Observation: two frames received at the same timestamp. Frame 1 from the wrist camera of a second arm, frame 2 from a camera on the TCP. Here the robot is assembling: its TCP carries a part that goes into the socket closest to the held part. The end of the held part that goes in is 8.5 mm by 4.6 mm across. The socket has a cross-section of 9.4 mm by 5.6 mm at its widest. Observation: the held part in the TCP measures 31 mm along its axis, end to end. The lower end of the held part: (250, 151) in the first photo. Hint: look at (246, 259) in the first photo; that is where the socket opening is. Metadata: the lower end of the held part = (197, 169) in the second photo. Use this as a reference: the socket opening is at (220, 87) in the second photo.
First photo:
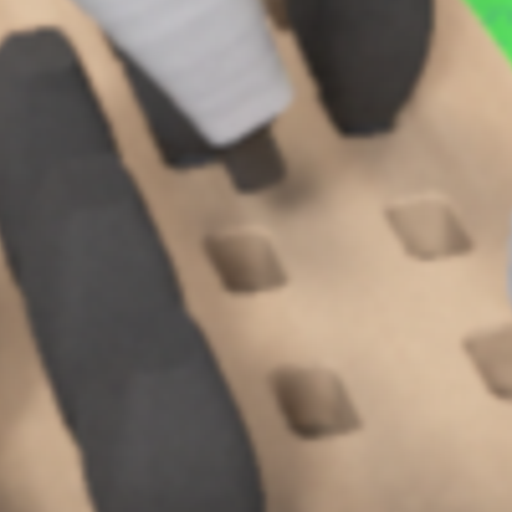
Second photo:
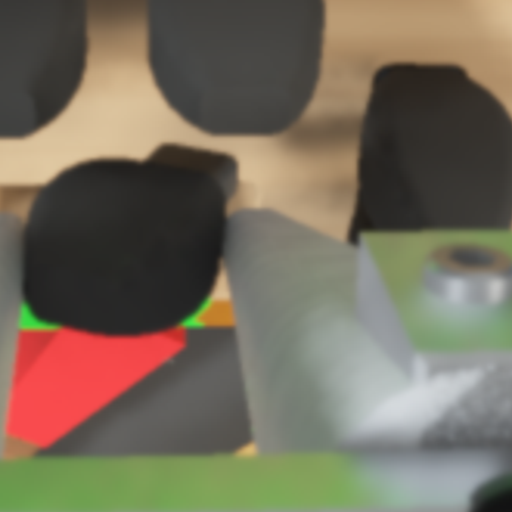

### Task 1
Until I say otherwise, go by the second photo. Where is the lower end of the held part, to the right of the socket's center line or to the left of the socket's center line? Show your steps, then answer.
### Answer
Tip at (197, 169), socket at (220, 87)
Gap along the axis ≈ 12.6 mm
Pushed straight in, it lands at (191, 87)
Its miss has a component of 28.4 px left
Scale that way ≈ 9.75 px/mm
Offset = 28.4 / 9.75 = 2.9 mm
=> left

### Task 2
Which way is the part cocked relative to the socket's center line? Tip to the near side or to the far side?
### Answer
far side

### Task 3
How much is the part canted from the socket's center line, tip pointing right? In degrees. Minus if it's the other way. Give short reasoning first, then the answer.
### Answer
Tip at (197, 169)
30 mm back along its center line: (74, 297)
If it were straight, that would be at (214, 417)
The difference has a component of 126.6 px left
At about 12.63 px/mm, that's 126.6 / 12.63 = 10.0 mm
Its tail end leans asin(10.0 / 30) = 19° that way, so its tip points right
=> 19
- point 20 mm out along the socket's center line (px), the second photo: (233, 222)
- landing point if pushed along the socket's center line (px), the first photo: (255, 278)

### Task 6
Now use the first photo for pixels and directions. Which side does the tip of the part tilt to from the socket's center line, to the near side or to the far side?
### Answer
far side

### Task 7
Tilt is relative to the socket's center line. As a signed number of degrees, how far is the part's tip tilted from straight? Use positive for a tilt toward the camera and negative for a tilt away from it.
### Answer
-27°
